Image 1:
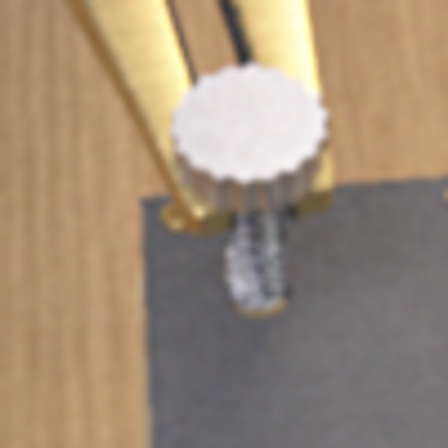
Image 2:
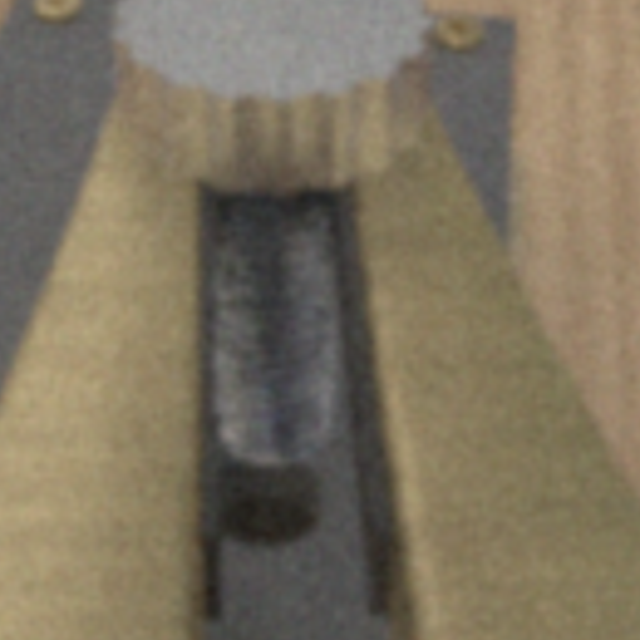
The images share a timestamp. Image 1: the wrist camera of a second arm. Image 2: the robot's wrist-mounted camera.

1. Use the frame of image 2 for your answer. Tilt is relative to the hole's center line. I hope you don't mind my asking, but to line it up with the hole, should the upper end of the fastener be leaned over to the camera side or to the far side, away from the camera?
Camera side
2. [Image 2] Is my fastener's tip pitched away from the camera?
No.
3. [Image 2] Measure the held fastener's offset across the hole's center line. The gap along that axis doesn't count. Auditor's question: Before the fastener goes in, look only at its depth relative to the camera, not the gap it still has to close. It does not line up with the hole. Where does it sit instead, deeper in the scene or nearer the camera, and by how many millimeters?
Deeper in the scene, 2.7 mm
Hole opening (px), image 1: (258, 292)
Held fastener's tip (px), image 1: (256, 288)
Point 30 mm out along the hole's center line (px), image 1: (252, 138)
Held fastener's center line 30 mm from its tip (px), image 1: (249, 136)
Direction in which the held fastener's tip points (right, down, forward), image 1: [0.05, 0.57, 0.82]
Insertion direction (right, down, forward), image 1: [0.05, 0.60, 0.80]
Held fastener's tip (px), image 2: (273, 427)
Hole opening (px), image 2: (263, 498)
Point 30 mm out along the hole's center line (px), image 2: (255, 139)
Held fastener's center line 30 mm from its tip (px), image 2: (271, 52)
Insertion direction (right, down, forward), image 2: [0.04, 0.88, 0.48]
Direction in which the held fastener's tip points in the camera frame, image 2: [0.03, 0.89, 0.45]
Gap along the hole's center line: 4.0 mm
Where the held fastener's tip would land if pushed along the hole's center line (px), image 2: (274, 469)
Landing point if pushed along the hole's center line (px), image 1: (257, 308)
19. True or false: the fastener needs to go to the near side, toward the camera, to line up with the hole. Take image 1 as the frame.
False
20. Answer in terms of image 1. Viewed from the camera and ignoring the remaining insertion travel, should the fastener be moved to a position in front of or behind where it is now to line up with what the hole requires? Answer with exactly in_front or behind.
behind
